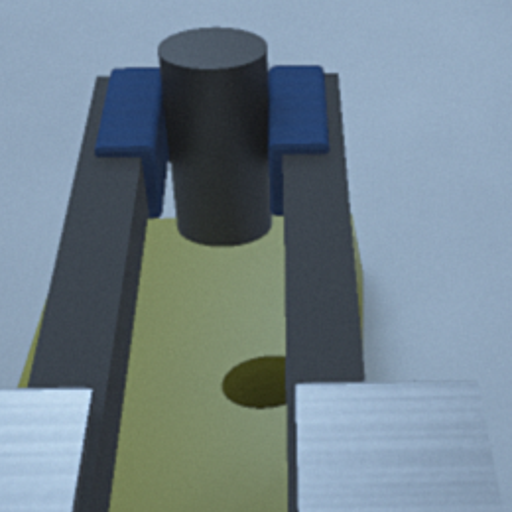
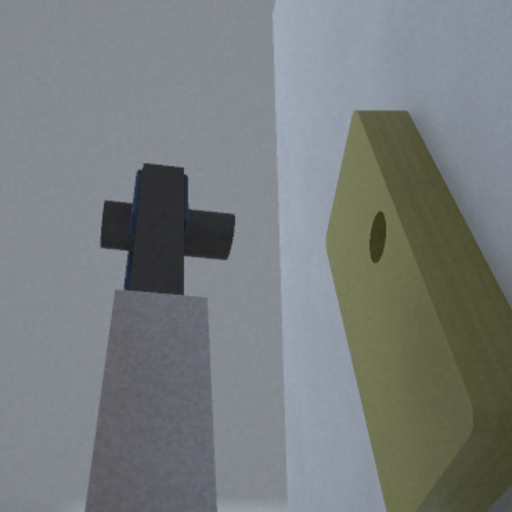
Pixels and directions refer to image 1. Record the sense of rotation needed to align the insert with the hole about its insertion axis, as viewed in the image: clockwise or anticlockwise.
clockwise

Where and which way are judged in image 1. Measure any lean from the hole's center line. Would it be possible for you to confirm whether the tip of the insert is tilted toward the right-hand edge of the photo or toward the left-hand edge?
It is tilted toward the left-hand edge.

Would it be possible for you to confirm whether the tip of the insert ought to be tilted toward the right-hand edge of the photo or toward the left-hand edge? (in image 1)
It ought to be tilted toward the right-hand edge.

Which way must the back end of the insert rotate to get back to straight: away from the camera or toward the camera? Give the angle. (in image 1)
Away from the camera, 4°

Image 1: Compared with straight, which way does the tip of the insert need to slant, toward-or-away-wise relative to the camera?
Toward the camera

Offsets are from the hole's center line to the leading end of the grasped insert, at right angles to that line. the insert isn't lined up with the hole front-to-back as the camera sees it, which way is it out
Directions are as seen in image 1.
forward, toward the camera

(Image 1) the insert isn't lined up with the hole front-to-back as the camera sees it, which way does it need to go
back, away from the camera
